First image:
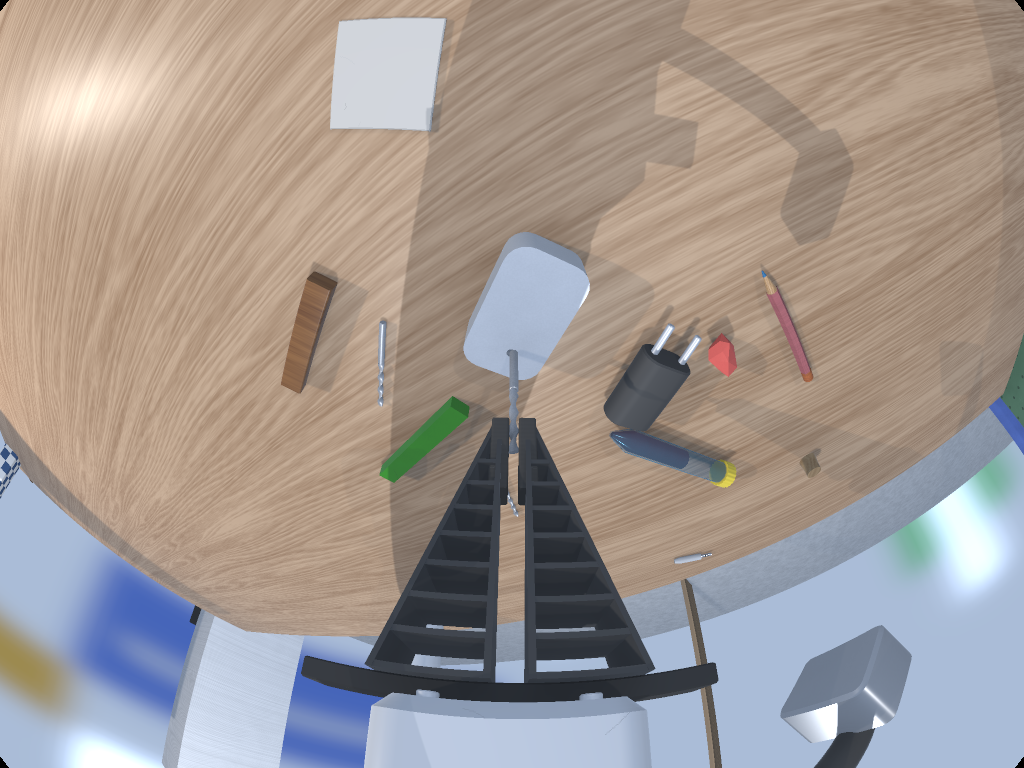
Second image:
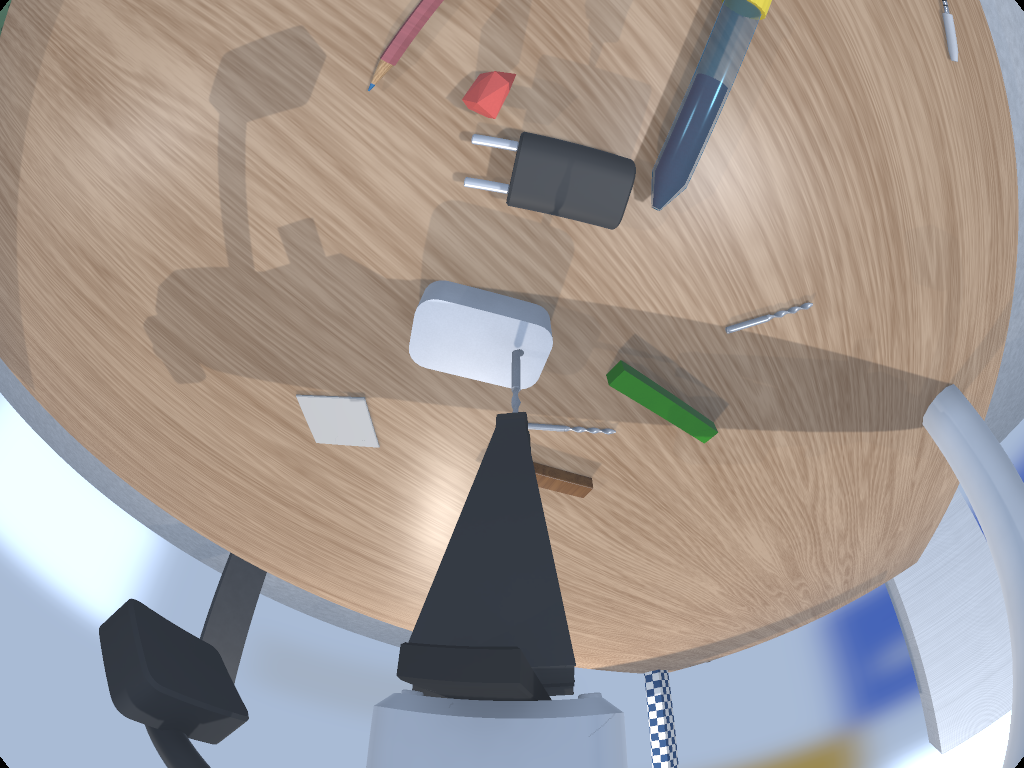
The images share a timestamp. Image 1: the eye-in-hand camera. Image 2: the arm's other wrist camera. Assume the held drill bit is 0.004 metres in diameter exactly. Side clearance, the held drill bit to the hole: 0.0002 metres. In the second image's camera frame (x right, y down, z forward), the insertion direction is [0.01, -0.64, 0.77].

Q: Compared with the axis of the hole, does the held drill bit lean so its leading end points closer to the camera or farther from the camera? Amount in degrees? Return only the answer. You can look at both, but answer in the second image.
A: farther, 1°

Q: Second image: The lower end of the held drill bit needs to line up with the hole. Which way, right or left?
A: right

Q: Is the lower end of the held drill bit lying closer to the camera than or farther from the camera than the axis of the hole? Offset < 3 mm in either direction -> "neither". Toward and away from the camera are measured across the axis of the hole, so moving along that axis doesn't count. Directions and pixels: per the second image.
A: neither

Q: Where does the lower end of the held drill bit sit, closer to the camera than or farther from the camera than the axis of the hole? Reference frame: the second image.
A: closer

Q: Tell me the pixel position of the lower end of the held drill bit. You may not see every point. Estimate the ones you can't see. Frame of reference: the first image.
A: x=513, y=352

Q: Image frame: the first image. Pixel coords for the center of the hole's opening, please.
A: x=511, y=353

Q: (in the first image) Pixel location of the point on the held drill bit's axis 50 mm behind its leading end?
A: x=513, y=428

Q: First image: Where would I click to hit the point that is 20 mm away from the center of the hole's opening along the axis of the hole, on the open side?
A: x=510, y=378

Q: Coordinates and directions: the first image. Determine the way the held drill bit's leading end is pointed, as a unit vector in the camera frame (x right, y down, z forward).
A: [0.00, -0.64, 0.77]

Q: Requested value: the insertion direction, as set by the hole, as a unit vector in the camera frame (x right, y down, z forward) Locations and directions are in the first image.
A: [0.01, -0.64, 0.77]

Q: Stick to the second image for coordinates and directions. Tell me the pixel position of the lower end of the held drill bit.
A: x=516, y=353

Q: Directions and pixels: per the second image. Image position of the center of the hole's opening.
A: x=519, y=352

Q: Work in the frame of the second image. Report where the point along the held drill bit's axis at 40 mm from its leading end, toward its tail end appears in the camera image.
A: x=516, y=409

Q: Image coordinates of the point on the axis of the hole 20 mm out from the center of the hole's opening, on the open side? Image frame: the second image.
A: x=519, y=378

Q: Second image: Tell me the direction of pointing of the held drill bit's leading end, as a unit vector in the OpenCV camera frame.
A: [0.01, -0.63, 0.78]

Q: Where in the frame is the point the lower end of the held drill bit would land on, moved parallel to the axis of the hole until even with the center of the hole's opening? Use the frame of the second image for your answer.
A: x=516, y=350

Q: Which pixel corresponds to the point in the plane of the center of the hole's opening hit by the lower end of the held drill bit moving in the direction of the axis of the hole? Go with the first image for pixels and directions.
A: x=513, y=350
